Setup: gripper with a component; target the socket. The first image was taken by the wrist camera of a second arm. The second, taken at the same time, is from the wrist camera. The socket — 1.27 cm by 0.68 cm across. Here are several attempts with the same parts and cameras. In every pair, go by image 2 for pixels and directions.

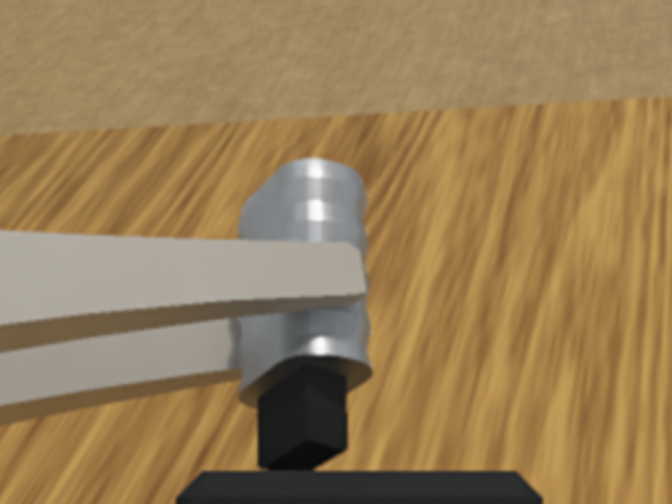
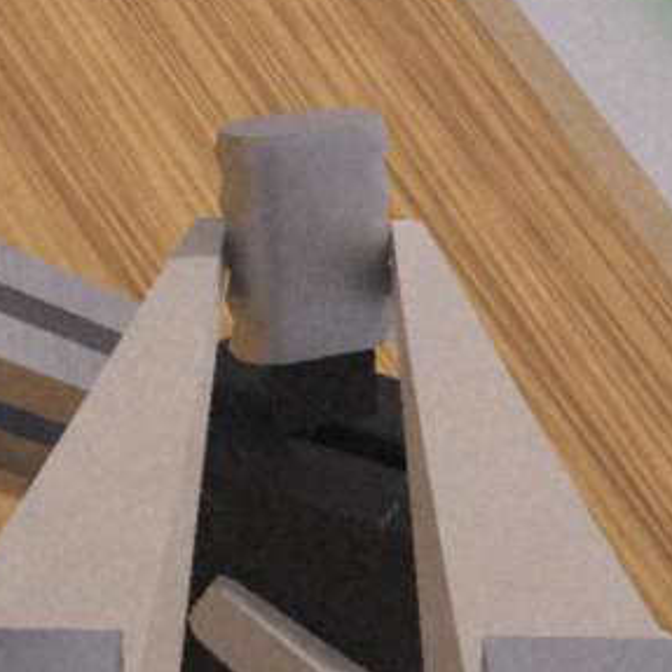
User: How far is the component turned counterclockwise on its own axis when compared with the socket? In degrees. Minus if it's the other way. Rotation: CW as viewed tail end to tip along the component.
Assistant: 31
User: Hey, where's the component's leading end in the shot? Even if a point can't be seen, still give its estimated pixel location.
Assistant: [318, 415]
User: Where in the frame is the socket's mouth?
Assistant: [358, 440]

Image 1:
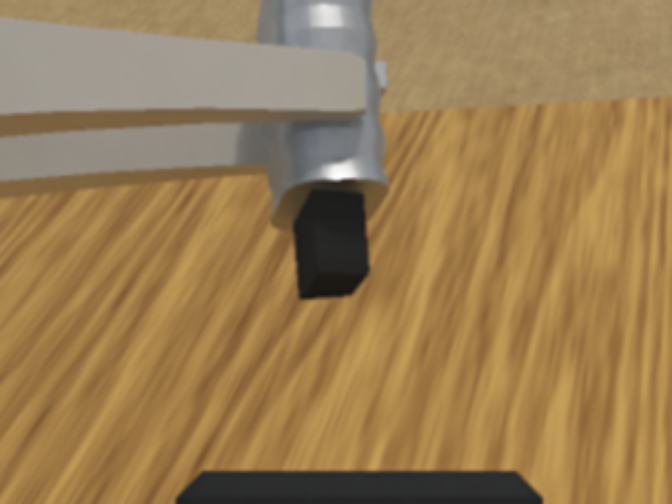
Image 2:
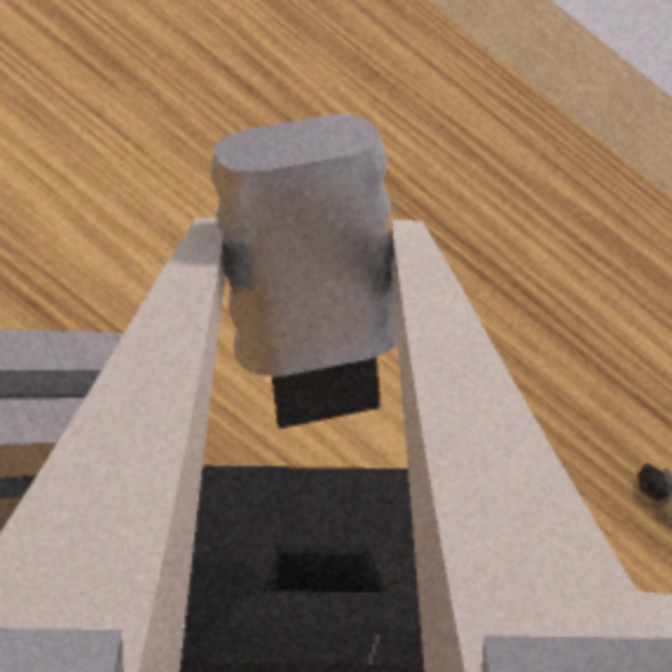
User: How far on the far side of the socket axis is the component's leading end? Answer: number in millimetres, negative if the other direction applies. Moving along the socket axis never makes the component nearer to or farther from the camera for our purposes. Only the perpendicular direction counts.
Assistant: 2.5
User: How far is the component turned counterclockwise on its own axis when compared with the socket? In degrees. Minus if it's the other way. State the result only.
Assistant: 13
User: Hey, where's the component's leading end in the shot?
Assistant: [323, 405]
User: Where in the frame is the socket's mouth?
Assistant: [321, 568]

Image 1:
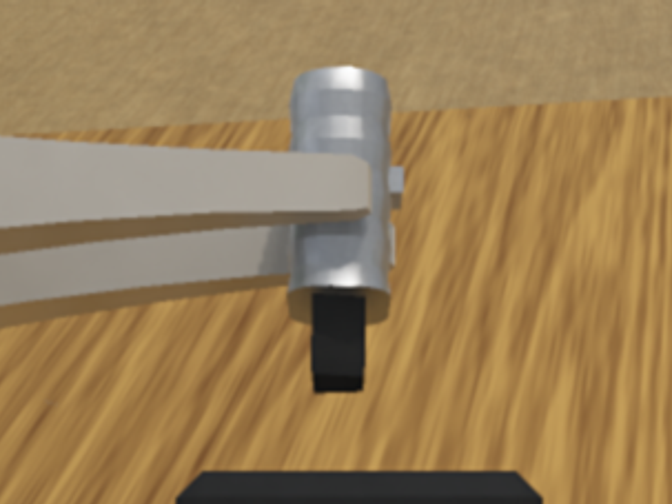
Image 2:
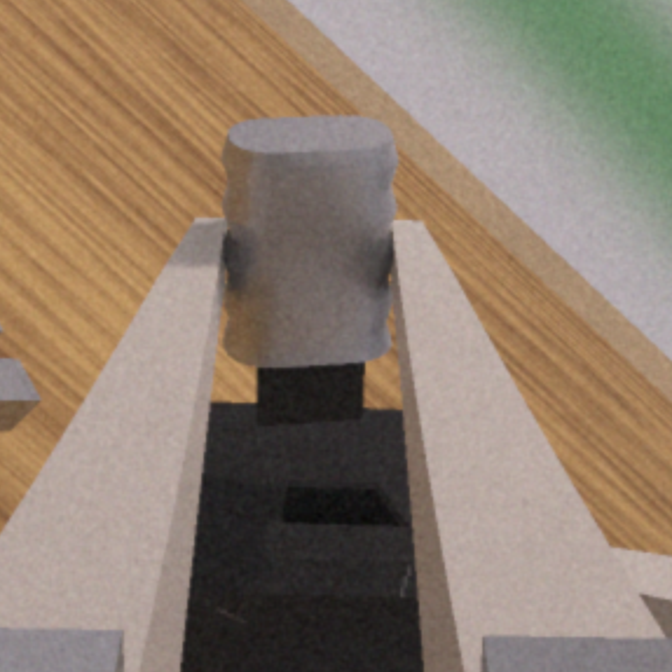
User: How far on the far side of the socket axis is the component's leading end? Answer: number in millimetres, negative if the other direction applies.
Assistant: 1.7
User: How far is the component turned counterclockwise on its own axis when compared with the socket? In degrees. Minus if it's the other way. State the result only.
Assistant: 1
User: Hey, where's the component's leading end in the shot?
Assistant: [306, 410]
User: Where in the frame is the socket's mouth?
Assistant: [336, 502]

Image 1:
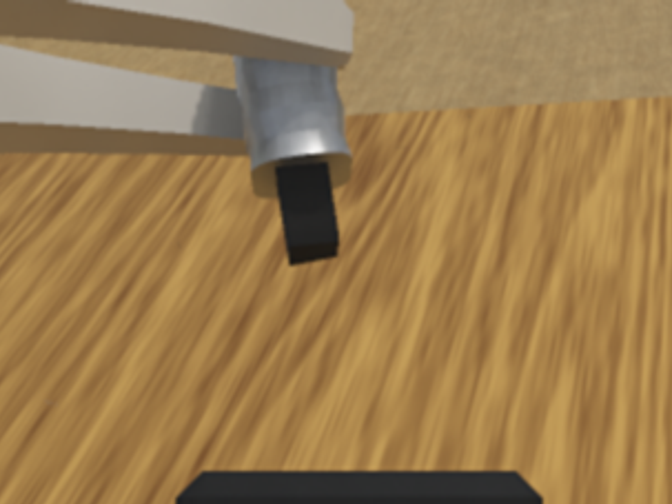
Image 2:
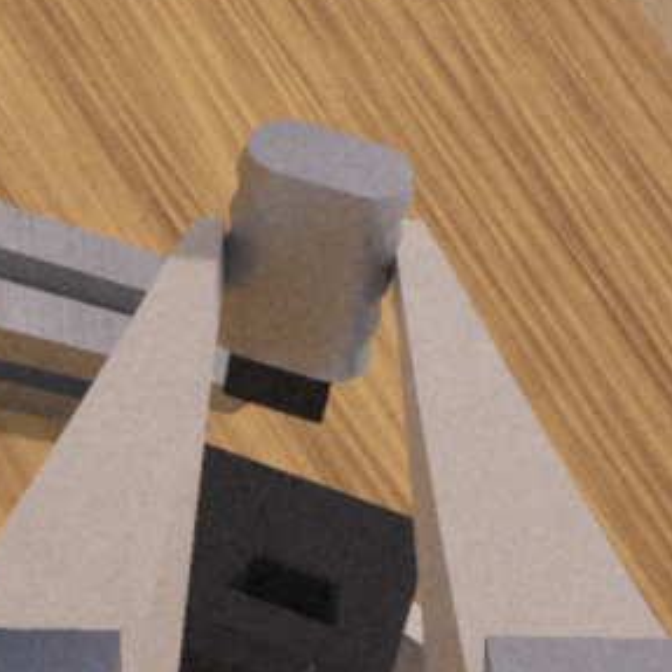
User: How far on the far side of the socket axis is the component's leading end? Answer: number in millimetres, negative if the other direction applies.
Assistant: 0.8
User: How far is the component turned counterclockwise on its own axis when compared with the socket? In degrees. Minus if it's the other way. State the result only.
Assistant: 2
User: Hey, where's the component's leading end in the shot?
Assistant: [278, 393]
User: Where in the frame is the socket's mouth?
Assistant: [287, 584]

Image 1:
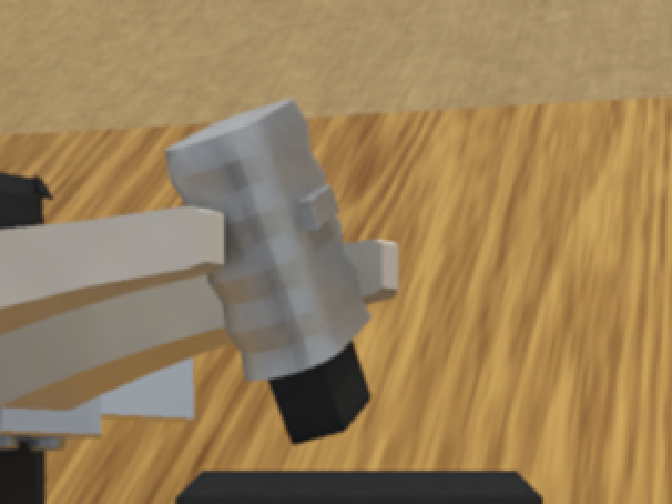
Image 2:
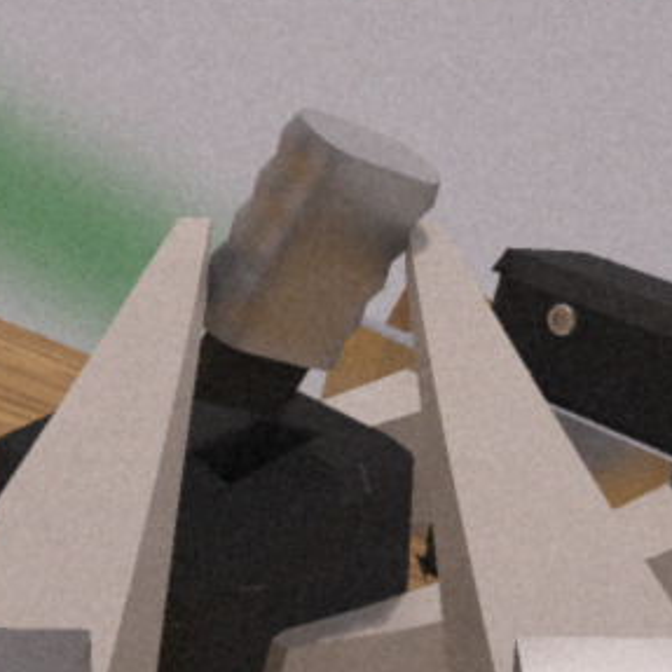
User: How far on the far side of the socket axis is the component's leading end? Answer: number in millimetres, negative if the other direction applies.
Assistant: 1.1
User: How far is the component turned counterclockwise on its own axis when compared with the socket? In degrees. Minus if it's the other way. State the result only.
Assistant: -23
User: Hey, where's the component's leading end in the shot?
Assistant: [226, 393]
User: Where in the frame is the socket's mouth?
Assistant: [250, 444]
